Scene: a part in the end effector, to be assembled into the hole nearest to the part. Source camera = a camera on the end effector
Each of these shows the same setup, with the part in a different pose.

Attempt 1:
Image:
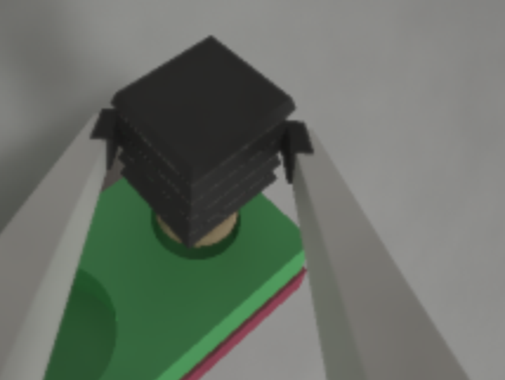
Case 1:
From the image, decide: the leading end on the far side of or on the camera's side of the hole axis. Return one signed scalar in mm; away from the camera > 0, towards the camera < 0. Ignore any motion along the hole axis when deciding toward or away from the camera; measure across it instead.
0.0
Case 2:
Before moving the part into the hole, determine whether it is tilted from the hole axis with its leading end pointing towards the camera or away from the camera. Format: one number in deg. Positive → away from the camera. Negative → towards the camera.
0
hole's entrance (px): [195, 217]
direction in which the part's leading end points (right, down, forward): [0.03, 0.65, 0.76]

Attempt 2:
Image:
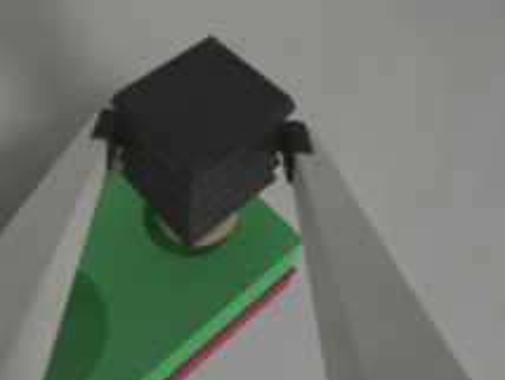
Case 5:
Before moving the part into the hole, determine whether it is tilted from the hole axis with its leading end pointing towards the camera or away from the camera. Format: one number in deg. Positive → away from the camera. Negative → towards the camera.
0
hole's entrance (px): [187, 214]
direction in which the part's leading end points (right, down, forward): [0.03, 0.65, 0.76]

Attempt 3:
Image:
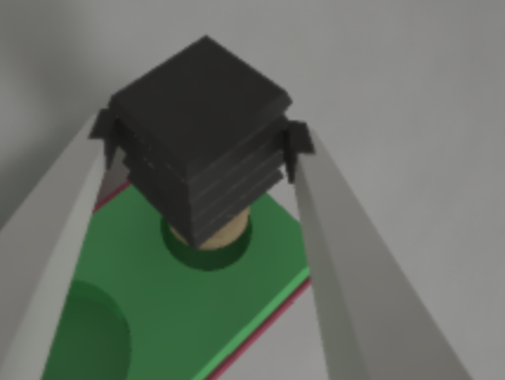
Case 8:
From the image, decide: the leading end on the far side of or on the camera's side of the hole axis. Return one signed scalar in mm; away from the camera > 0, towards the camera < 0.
2.5
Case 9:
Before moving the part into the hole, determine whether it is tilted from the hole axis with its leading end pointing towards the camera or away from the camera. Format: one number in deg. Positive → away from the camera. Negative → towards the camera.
-5
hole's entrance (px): [206, 225]
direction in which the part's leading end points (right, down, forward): [0.12, 0.67, 0.74]

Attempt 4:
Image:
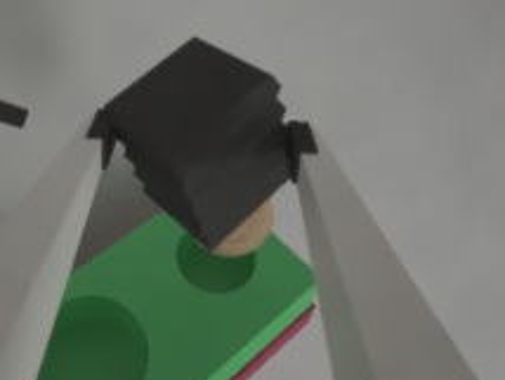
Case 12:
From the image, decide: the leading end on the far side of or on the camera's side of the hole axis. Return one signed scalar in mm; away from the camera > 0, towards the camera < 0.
-6.4
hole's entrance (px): [216, 255]
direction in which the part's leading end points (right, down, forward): [0.30, 0.71, 0.64]

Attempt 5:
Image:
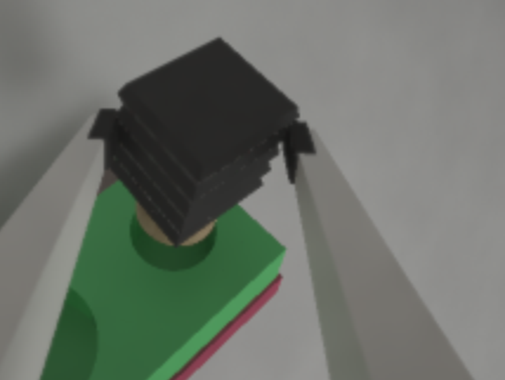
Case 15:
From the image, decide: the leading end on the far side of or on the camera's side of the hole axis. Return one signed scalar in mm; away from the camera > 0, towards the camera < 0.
0.2
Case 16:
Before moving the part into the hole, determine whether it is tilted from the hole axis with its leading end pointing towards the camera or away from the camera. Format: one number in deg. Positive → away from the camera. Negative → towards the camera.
0
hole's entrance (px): [173, 229]
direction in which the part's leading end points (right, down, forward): [-0.13, 0.64, 0.75]

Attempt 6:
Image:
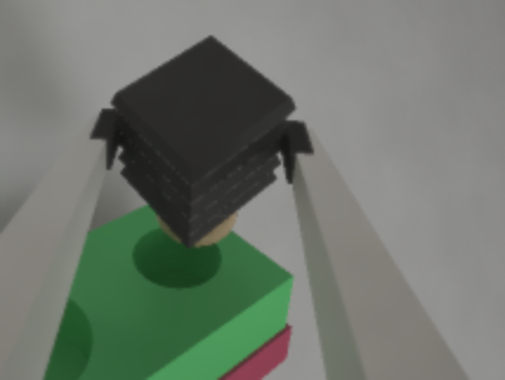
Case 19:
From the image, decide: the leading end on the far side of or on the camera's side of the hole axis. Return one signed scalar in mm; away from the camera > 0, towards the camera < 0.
2.7
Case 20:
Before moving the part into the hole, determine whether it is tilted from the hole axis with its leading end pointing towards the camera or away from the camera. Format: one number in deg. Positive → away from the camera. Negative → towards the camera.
23
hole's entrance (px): [176, 254]
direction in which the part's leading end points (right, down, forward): [0.03, 0.65, 0.76]
